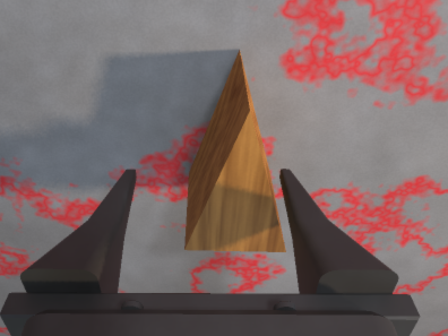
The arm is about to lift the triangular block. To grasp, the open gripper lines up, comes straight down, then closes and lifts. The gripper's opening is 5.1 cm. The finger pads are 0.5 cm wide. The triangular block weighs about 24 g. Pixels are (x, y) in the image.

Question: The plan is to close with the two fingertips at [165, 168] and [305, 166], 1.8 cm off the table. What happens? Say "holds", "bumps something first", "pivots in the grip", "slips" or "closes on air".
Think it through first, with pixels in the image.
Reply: Way in: clear.
The fingers overlap it by 2.1 cm from their tips.
Width at the pads: 2.5 cm
Once gripped, the pads press on it about 15° from head-on.
Weight: about 24 g
Center of mass: [235, 170], 0.0 cm horizontally from the middle of where it's gripped
The pads can hold that.
Answer: holds
